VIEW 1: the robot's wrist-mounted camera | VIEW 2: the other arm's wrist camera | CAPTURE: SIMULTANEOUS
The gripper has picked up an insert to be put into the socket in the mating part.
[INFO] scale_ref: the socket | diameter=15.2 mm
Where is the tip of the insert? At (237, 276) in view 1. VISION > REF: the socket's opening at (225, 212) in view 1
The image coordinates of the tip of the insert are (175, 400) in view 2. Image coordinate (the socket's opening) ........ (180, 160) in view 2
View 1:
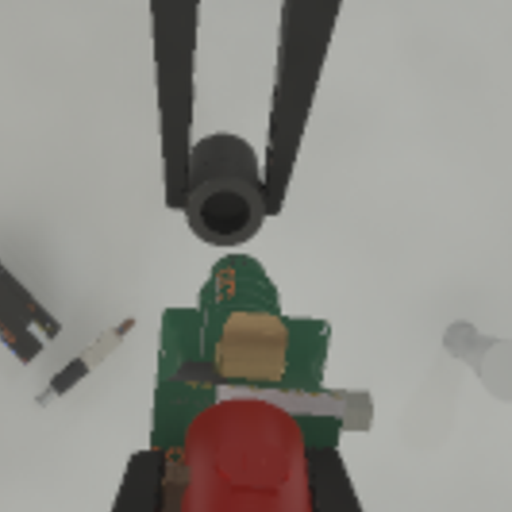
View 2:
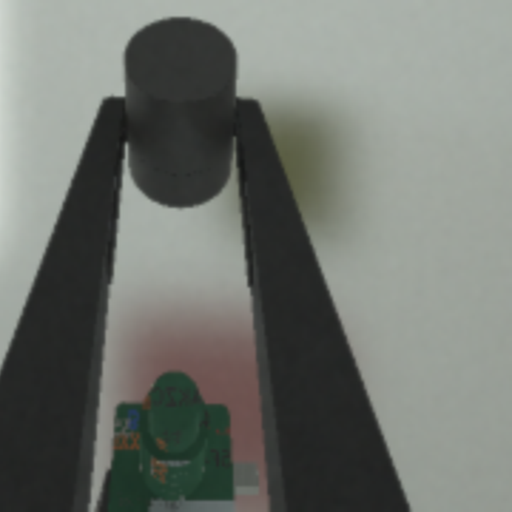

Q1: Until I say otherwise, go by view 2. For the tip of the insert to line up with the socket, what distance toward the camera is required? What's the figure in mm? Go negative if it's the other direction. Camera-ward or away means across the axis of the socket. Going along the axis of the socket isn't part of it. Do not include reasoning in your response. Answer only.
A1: -18.7
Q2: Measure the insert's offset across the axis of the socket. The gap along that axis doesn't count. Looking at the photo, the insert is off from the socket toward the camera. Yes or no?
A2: Yes
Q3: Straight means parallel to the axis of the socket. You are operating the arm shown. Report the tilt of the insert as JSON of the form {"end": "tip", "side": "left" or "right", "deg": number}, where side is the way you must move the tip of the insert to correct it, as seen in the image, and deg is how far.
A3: {"end": "tip", "side": "left", "deg": 2}
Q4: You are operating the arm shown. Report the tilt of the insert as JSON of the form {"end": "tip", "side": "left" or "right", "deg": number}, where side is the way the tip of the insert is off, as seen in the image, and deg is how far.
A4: {"end": "tip", "side": "right", "deg": 2}
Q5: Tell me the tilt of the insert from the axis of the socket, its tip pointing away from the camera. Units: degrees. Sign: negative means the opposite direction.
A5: -1
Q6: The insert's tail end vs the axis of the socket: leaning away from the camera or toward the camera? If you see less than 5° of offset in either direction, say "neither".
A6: neither
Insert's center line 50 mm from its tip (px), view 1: (243, 431)
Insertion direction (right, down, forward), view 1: [-0.02, -0.37, 0.93]
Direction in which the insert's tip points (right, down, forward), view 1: [0.01, -0.38, 0.92]
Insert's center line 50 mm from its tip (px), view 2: (170, 489)
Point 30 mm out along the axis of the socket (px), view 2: (180, 240)
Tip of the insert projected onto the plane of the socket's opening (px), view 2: (174, 238)
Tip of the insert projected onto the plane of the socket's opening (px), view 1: (227, 157)
